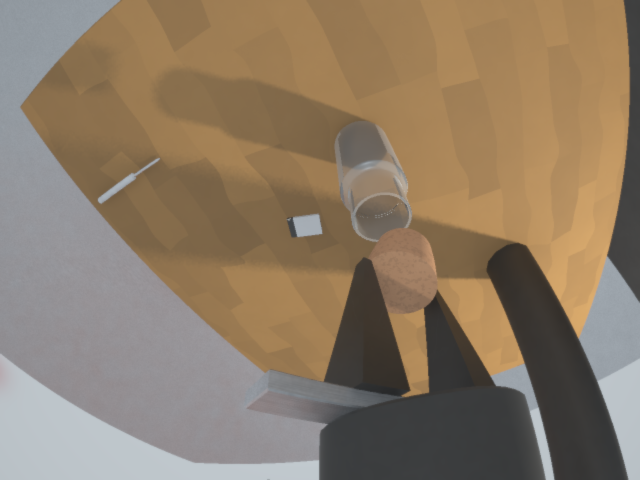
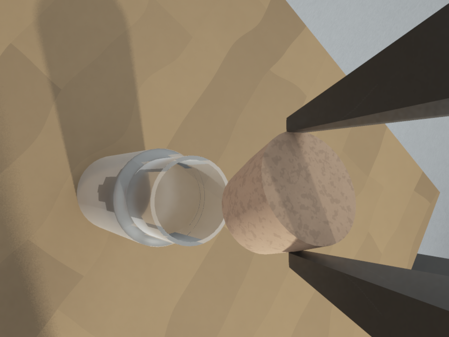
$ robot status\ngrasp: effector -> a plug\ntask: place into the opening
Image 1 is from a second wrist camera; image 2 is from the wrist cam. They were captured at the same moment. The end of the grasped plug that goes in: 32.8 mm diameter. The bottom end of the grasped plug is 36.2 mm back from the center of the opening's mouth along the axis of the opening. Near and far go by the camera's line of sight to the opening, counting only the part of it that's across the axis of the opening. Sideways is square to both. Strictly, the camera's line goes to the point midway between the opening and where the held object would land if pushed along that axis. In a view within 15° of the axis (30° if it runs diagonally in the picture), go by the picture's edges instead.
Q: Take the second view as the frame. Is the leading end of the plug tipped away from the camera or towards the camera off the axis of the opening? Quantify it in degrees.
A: away, 3°

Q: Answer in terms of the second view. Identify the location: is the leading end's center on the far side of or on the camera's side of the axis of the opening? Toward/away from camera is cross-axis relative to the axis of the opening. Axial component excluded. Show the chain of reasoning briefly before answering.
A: The second view: leading end at [259, 210], opening at [193, 200]
The first view: leading end at [403, 253], opening at [382, 218]
Let g be the gap along the axis, d the offset away from the second view's camera, and s the offset downward in the second view
s ≈ 1.0 mm
In the second view it looks 22.7 mm out along the axis: 0.47 g + 0.88 d - 0.01 s = 22.7
In the first view it looks 20.1 mm out along the axis: 0.61 g - 0.44 d + 0.66 s = 20.1
Solving: g = 36.4 mm, d = 6.3 mm
Answer: far side

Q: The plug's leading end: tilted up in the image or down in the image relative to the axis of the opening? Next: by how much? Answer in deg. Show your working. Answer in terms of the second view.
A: Leading end at [259, 210]
20 mm back along its center line: [296, 192]
If it were straight, that would be at [300, 215]
The difference has a component of 22.3 px up in the image
At about 3.36 px/mm, that's 22.3 / 3.36 = 6.6 mm
Its rear end leans asin(6.6 / 20) = 19° that way, so its leading end points down in the image
Answer: down, 19°

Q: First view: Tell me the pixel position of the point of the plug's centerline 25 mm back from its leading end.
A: [399, 282]

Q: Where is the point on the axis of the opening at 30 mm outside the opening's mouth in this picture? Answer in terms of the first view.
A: [390, 252]

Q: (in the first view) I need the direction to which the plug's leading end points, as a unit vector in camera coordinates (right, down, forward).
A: [0.28, -0.49, 0.83]

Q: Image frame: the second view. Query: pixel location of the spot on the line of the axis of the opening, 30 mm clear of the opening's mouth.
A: [233, 204]

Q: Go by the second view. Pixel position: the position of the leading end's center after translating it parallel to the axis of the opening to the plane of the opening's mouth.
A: [206, 204]

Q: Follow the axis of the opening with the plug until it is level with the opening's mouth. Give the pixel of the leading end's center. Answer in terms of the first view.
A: [390, 212]

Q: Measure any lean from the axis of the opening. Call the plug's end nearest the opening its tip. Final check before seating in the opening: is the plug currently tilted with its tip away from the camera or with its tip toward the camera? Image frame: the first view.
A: It is tilted with its tip 15° away from the camera.

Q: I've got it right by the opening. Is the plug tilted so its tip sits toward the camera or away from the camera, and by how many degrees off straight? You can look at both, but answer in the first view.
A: Tip away from the camera, 15°
